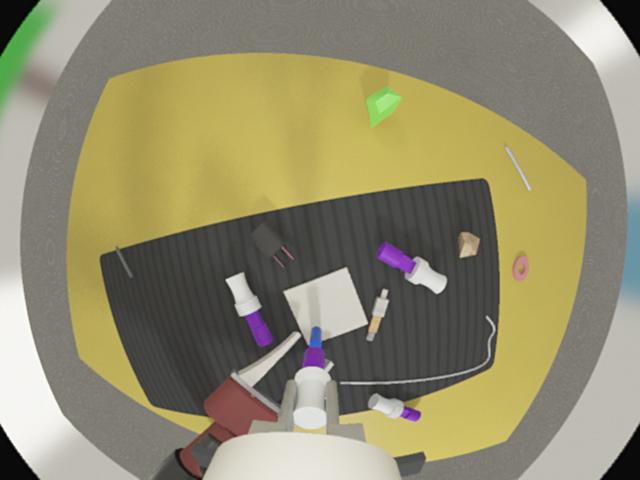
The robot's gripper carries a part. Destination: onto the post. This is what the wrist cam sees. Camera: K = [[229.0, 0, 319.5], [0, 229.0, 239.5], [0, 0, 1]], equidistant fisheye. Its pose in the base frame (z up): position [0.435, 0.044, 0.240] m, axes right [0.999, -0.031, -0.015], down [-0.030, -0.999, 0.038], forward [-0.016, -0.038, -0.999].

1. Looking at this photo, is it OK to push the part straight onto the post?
Yes. It's lined up and straight, so push it straight on.
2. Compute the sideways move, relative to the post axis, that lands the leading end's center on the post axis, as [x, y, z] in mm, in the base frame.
[0.0, 0.0, 0.0]
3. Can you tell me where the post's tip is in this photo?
(315, 345)
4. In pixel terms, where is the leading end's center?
(314, 354)
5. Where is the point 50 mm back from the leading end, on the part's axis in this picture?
(312, 388)
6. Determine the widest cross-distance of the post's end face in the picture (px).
12 px
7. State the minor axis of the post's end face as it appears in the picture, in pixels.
10 px
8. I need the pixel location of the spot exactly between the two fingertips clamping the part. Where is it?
(311, 390)
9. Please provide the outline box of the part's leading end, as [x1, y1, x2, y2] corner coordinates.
[304, 346, 324, 362]
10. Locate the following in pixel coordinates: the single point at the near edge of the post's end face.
(315, 339)
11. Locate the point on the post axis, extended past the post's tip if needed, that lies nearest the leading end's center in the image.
(314, 354)
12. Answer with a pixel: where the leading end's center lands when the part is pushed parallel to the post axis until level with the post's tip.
(315, 345)
